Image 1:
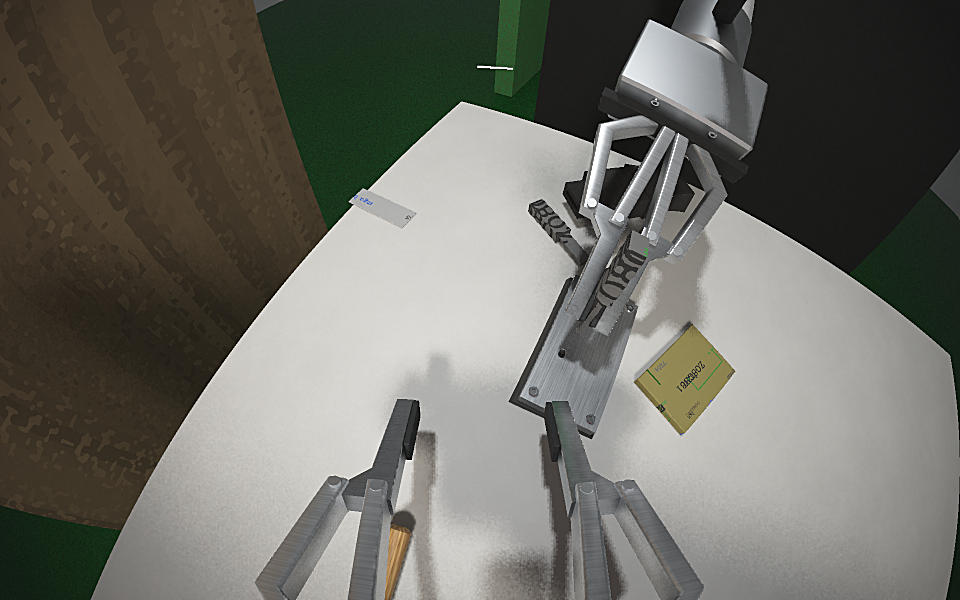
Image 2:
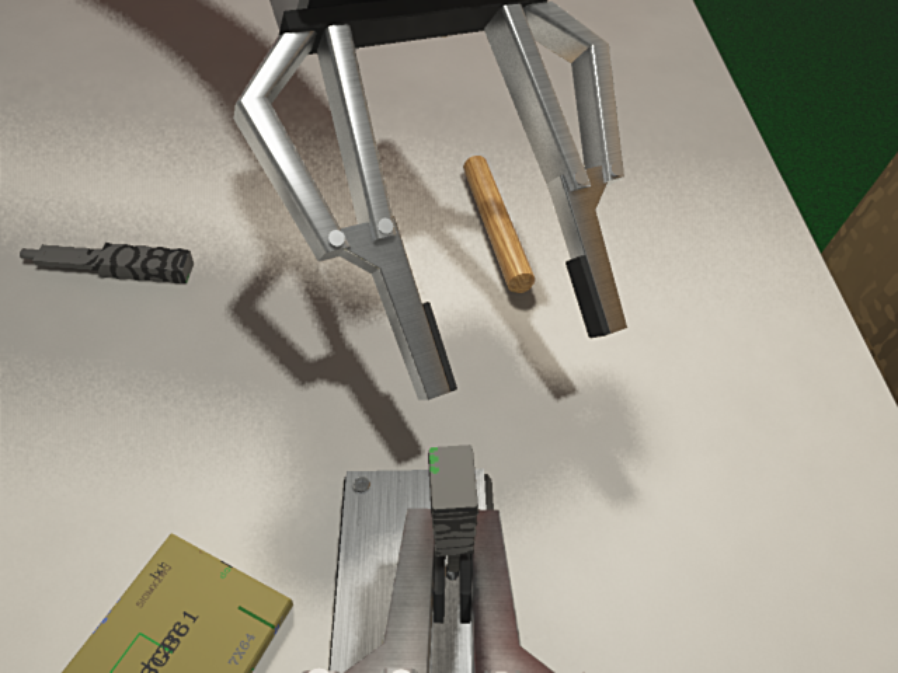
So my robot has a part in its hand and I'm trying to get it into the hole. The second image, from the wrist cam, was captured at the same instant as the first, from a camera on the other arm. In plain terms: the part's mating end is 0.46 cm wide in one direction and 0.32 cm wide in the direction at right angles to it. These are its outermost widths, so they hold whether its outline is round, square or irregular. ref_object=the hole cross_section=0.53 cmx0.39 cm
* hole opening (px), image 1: (562, 353)
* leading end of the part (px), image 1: (578, 329)
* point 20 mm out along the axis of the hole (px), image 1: (573, 339)
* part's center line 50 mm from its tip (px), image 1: (621, 269)
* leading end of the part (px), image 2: (452, 558)
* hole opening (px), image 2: (452, 571)
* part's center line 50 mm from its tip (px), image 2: (452, 503)
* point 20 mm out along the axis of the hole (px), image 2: (452, 547)
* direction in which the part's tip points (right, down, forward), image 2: [0.01, 0.52, 0.86]
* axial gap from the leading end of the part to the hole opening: 23.6 mm
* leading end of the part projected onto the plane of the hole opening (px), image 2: (452, 585)
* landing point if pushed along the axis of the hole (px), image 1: (565, 347)

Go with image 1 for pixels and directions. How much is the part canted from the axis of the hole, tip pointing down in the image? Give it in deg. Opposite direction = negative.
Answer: 6

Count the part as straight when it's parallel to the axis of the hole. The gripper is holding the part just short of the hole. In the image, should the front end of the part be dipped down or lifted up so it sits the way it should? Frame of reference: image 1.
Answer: up

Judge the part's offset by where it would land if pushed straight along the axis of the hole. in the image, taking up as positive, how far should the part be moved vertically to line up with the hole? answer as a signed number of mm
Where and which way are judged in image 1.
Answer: -3.9 mm

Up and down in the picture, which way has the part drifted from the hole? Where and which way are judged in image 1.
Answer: Up
